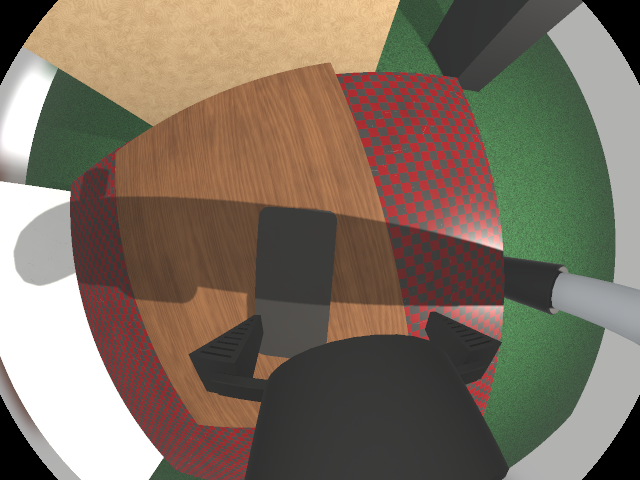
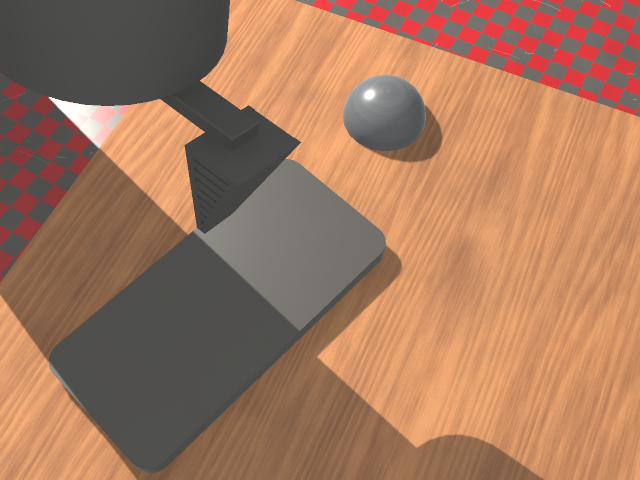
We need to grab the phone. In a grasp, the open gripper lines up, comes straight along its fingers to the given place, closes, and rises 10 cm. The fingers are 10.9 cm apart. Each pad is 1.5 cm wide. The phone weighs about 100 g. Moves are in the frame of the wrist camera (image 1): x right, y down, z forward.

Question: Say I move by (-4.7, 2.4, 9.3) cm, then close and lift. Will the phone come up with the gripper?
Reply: Yes
